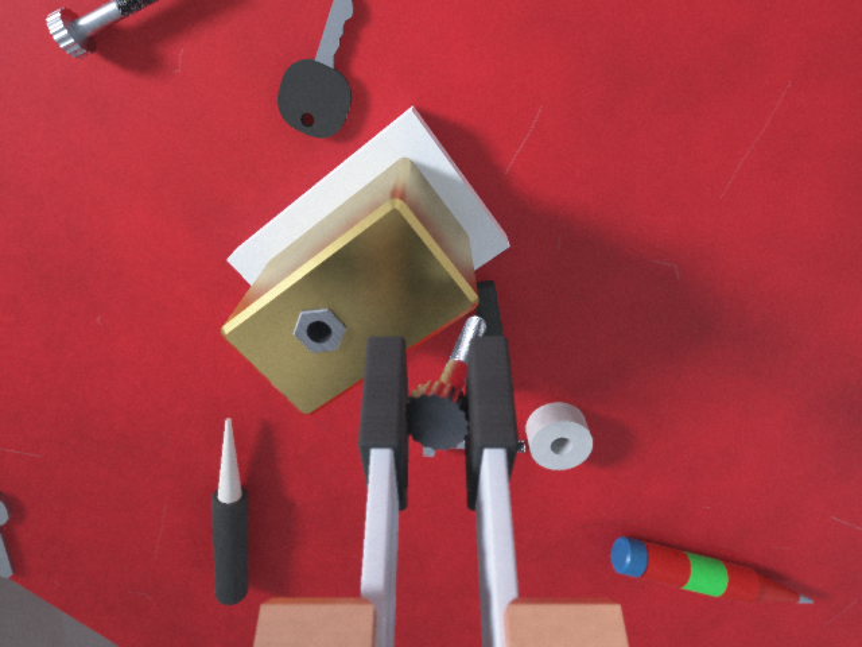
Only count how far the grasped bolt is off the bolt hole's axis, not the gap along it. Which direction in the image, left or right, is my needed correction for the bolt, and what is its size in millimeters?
Left, 36.5 mm

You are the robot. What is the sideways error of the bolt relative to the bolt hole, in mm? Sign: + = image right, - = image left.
+36.5 mm

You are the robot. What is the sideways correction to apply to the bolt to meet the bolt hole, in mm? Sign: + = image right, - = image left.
-36.5 mm

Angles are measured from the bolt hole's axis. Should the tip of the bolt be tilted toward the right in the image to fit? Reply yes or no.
no

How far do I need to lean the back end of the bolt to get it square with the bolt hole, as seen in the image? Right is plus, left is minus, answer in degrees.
14°

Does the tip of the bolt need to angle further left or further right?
Further left

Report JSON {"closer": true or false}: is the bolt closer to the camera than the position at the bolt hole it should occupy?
{"closer": true}
